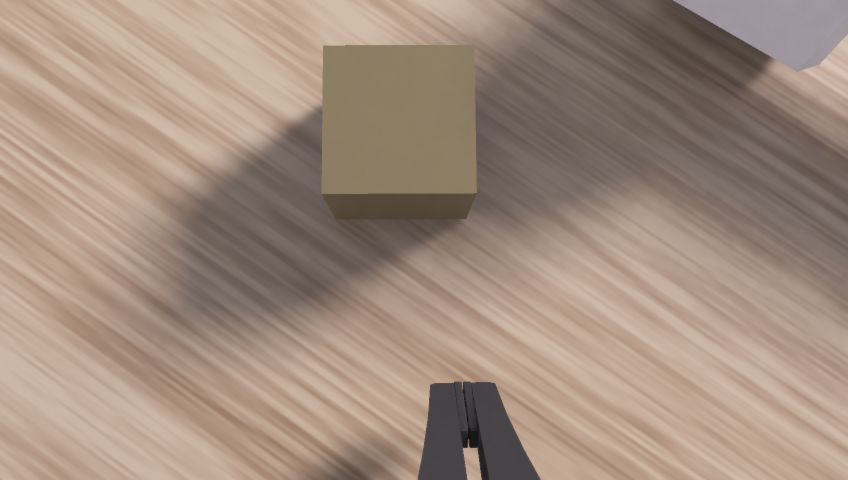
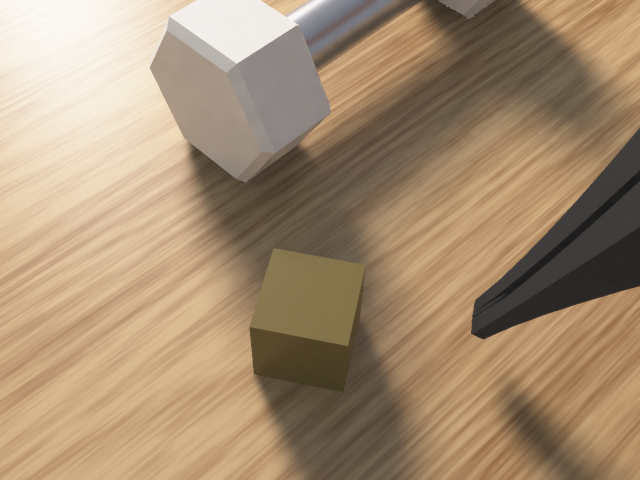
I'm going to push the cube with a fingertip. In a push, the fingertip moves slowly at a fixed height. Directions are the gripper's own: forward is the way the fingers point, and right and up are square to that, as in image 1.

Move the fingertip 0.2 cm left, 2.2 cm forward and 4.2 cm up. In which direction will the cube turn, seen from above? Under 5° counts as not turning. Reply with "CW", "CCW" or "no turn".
CCW

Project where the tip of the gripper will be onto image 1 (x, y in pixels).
[443, 154]

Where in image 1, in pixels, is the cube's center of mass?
[399, 138]

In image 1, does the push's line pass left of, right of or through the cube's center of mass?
Right of it
